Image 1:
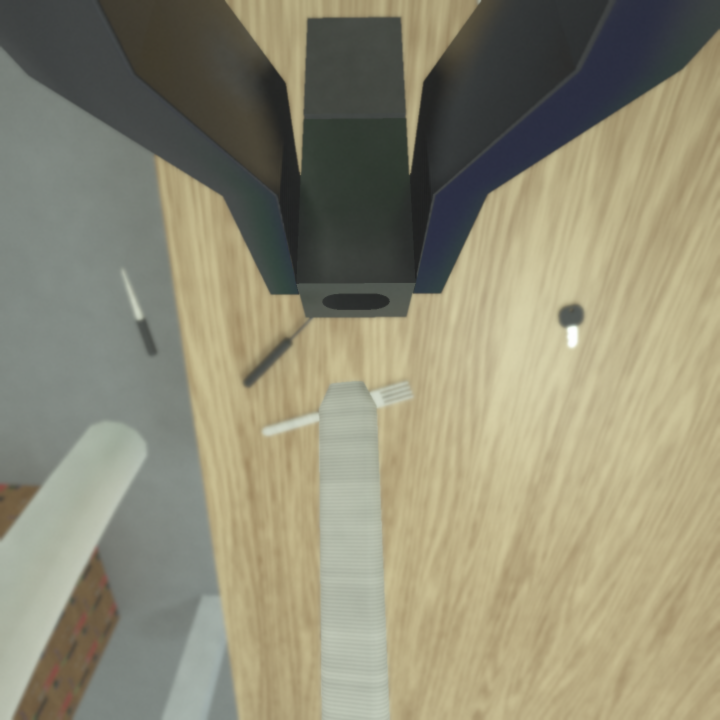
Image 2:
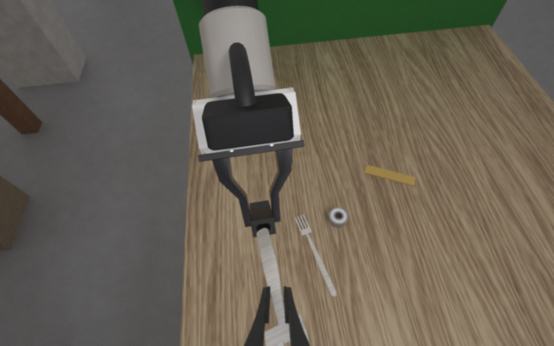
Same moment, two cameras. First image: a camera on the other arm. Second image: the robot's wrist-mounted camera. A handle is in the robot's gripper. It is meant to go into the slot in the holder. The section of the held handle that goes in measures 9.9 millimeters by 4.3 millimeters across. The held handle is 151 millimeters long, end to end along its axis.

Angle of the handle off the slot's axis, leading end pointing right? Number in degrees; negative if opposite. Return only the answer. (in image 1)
-1.4

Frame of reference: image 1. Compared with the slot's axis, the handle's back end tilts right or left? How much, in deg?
right, 1.4°
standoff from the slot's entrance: 16.6 mm
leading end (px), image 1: (346,383)
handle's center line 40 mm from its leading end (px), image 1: (353,654)

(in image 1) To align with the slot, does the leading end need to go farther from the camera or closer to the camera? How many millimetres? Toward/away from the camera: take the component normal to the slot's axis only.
farther, 3.5 mm

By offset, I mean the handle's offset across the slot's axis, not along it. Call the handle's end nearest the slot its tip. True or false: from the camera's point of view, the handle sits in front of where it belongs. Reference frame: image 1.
True
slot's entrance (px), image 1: (355,302)

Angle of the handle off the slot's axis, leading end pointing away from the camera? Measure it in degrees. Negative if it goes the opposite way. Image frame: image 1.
-3.6

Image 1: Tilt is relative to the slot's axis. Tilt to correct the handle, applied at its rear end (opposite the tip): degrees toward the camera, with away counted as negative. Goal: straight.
3.6°
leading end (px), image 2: (262,230)
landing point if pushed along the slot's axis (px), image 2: (261,224)
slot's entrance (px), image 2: (263,227)
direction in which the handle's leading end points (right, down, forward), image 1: [-0.03, -0.96, 0.26]
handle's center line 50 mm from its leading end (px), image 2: (268,259)
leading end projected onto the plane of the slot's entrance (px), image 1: (346,293)
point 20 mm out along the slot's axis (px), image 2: (264,235)
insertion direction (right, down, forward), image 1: [0.00, -0.95, 0.32]

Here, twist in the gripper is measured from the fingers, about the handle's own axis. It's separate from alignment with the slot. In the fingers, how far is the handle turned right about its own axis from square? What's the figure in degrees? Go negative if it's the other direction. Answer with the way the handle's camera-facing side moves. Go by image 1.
-25.0
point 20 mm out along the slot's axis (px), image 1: (356,407)

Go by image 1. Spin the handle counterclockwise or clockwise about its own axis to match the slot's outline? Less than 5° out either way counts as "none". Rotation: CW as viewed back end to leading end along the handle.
clockwise

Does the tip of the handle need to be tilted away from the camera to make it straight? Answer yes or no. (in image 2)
yes

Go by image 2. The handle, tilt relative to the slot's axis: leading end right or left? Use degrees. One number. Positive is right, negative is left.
-1.3

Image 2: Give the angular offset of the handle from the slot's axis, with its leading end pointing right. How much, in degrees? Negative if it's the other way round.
-1.3
